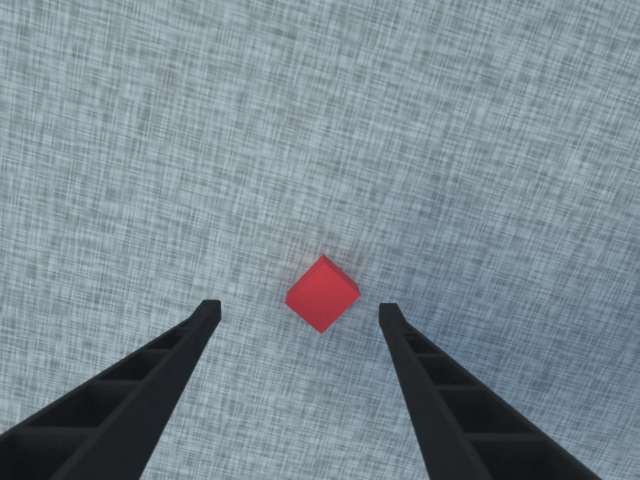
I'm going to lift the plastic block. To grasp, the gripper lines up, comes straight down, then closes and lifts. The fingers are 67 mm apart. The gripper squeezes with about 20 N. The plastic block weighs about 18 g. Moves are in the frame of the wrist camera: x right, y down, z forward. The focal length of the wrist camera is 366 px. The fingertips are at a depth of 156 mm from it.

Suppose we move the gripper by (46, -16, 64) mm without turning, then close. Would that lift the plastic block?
No.

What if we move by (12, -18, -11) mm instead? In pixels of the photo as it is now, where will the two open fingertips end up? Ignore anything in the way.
(245, 269) and (413, 272)

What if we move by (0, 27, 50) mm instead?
(245, 341) and (364, 343)
